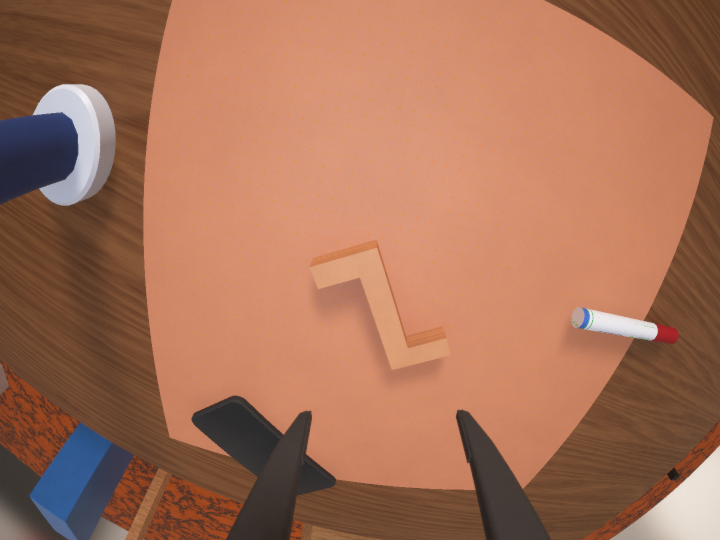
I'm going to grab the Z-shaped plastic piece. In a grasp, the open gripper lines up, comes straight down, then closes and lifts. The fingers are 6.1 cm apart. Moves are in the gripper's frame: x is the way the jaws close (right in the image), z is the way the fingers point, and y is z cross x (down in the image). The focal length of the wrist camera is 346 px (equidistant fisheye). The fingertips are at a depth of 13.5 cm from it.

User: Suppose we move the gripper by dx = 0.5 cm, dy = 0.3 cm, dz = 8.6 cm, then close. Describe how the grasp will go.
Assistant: The fingers miss it, and close on air.
